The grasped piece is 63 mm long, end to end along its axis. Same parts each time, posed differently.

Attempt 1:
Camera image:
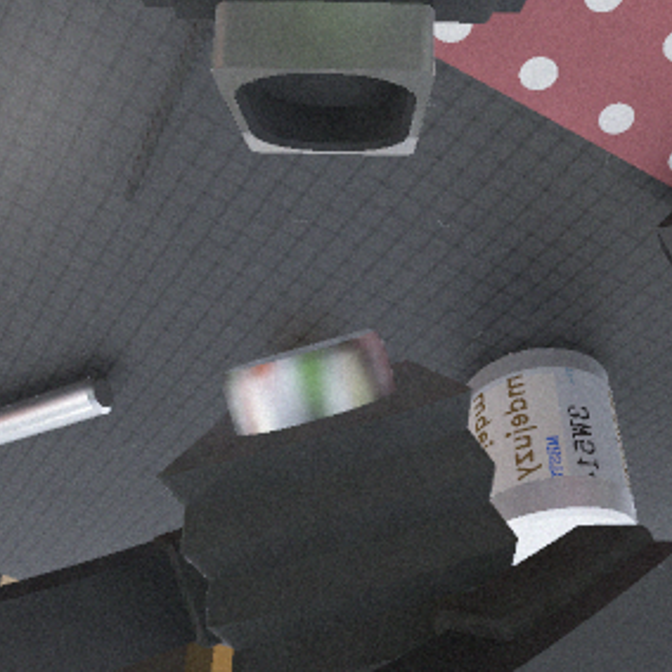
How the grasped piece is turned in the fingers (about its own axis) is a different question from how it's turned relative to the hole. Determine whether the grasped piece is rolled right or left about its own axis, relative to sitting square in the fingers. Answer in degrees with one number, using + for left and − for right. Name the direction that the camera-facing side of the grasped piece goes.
31

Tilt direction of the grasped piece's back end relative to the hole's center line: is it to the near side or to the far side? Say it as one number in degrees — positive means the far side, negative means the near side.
1

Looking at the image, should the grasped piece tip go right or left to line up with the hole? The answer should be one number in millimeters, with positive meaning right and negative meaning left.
2.3

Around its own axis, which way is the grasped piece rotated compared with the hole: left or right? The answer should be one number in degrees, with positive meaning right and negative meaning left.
2

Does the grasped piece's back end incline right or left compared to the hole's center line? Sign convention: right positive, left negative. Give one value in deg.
18

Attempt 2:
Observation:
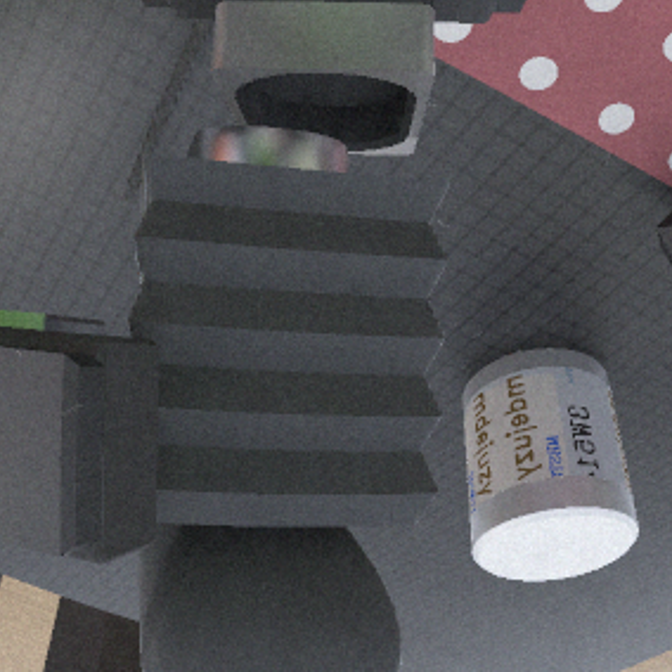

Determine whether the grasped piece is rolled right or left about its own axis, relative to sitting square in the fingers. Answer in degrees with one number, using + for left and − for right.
-29

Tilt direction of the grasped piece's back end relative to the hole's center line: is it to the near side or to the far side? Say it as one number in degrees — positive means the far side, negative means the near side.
2

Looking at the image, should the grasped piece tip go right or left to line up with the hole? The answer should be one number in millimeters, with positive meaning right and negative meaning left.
8.0

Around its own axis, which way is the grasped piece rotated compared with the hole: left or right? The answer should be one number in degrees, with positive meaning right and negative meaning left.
15

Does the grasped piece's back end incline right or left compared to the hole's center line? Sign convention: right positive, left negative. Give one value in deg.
-1

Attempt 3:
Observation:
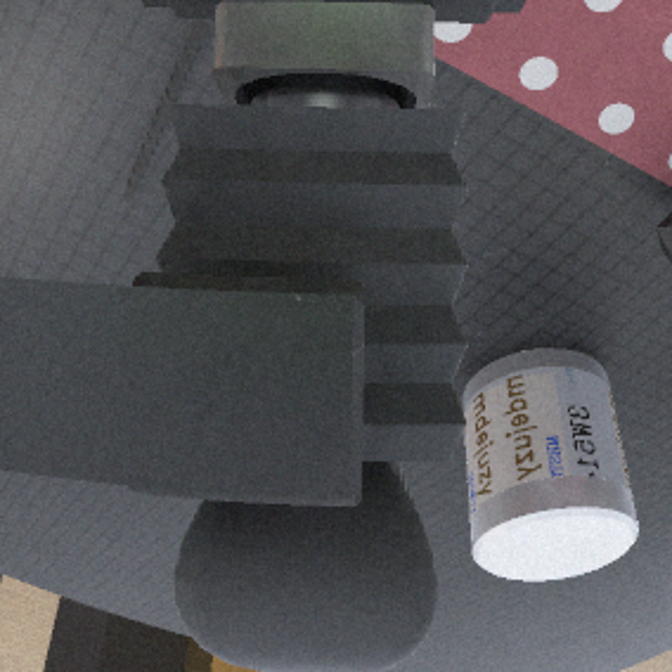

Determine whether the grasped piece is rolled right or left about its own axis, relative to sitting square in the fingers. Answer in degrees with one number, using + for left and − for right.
0

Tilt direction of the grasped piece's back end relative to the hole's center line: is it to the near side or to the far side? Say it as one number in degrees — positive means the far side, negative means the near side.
0

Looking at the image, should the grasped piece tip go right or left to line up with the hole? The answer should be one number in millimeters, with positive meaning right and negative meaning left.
0.0

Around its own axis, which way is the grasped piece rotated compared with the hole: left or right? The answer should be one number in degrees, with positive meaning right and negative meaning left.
0

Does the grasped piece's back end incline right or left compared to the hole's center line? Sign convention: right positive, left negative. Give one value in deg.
0

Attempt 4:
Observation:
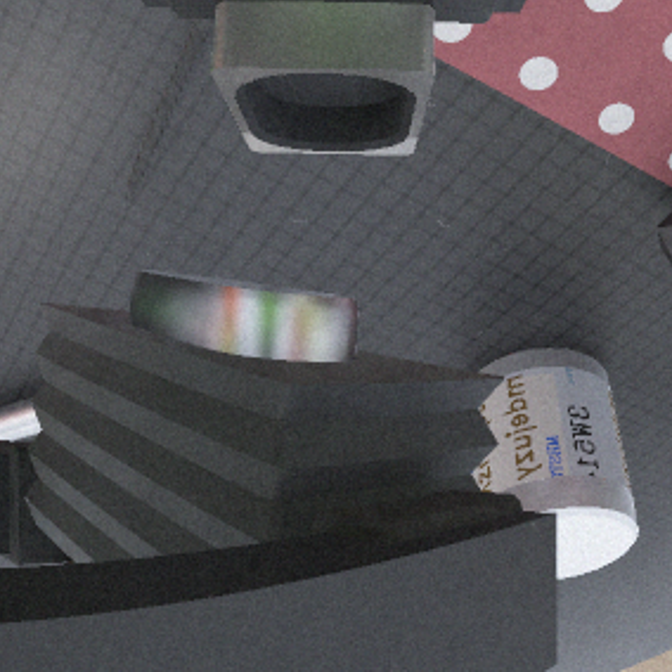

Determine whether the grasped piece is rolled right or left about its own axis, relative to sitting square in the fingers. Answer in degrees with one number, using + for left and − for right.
4

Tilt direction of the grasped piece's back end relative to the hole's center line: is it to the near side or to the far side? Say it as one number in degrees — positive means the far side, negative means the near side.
6

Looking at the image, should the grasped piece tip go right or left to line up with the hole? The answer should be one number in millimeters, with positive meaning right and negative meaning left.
9.7

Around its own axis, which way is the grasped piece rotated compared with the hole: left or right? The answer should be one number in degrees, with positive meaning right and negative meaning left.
42

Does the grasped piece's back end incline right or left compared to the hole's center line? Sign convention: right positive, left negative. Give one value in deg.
-4

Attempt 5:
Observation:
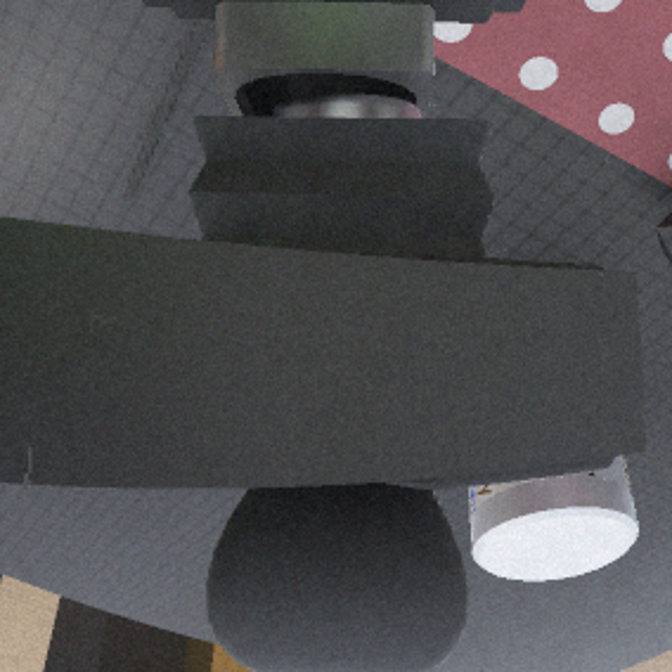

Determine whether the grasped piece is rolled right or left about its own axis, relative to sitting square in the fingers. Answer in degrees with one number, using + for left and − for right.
28

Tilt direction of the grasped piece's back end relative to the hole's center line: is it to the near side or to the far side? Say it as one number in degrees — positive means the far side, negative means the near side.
0

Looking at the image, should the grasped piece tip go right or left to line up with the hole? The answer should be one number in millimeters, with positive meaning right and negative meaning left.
-2.6

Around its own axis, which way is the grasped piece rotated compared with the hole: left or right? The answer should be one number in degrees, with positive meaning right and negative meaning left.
0

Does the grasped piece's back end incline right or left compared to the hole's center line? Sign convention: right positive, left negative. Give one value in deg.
0

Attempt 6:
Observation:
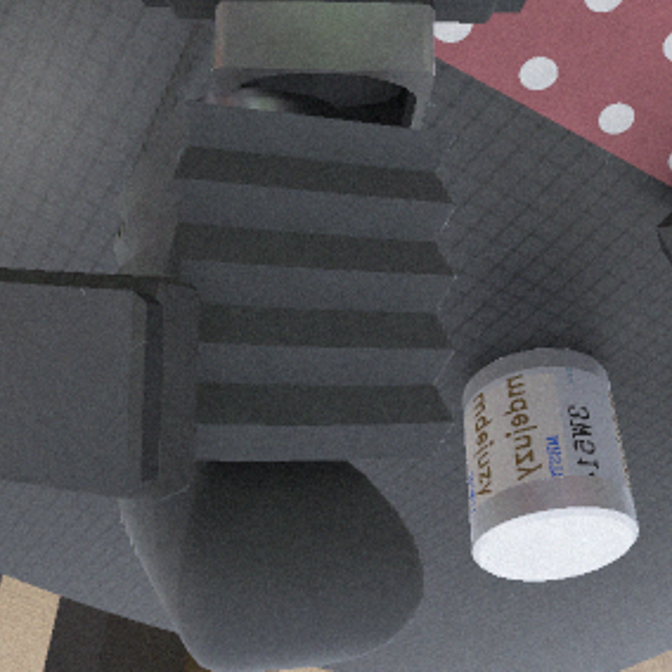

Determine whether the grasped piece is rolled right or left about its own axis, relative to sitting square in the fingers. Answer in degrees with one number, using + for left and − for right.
-29

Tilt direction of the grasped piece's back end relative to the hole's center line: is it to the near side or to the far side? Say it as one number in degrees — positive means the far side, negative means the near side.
0

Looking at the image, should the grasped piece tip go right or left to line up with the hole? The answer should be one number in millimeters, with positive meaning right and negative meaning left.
9.5

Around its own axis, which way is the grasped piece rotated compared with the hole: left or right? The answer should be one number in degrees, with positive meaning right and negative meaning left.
22

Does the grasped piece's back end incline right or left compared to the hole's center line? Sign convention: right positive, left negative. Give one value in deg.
0

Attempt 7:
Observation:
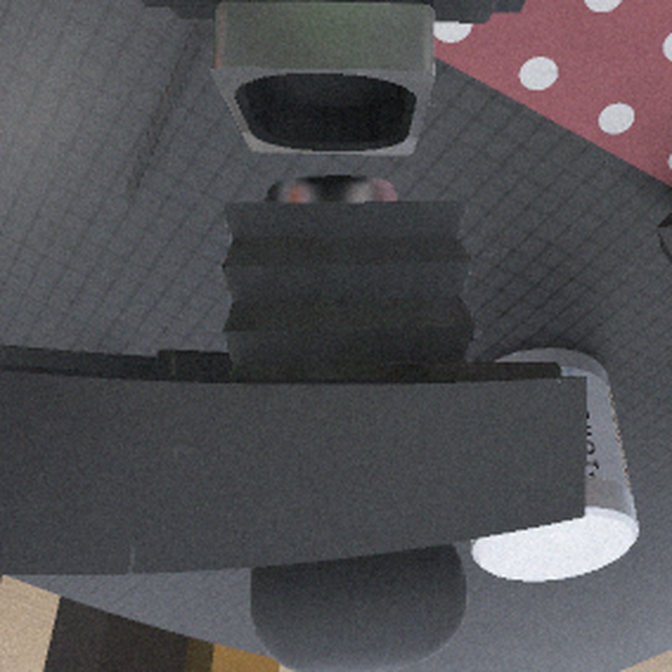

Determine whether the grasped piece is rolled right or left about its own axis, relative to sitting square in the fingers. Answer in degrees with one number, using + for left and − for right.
25

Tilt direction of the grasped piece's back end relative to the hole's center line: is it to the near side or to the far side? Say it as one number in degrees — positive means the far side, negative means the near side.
-3

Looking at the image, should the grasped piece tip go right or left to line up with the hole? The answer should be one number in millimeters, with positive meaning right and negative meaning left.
-0.2

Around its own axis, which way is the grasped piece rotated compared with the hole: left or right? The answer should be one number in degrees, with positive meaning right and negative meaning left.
6

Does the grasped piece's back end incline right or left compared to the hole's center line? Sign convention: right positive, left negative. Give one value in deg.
3

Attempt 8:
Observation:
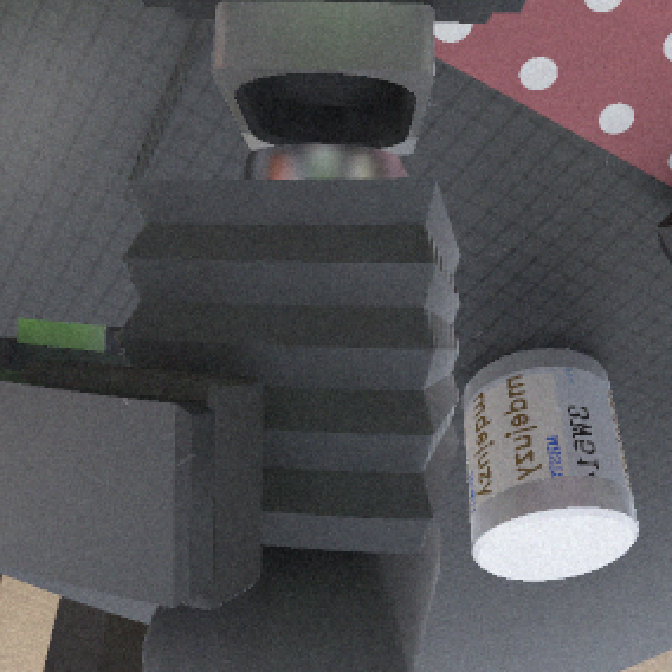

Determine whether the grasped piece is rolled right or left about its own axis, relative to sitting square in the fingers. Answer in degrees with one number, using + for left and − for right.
-8

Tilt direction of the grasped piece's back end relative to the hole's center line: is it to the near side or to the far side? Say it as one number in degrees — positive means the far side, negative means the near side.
0

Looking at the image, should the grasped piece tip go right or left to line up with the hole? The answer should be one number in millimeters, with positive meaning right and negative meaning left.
-1.2

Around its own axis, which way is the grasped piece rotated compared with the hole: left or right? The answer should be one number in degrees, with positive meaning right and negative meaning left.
-9

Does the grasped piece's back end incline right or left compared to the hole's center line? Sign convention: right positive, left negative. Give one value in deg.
0
